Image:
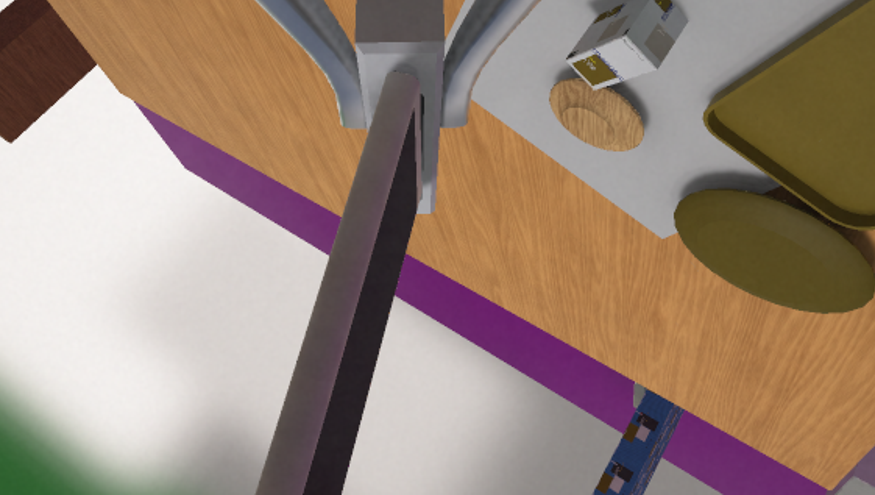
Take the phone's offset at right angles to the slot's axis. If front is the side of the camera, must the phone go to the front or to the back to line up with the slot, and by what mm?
To the back, 10 mm.
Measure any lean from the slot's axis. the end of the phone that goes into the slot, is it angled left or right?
right
